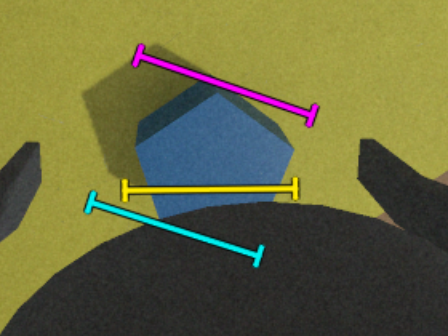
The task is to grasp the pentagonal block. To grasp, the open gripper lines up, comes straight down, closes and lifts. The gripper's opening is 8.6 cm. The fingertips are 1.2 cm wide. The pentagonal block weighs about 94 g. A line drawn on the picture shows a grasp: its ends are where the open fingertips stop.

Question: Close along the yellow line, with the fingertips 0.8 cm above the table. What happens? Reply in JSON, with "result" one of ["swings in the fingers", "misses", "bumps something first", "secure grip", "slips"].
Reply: {"result": "secure grip"}
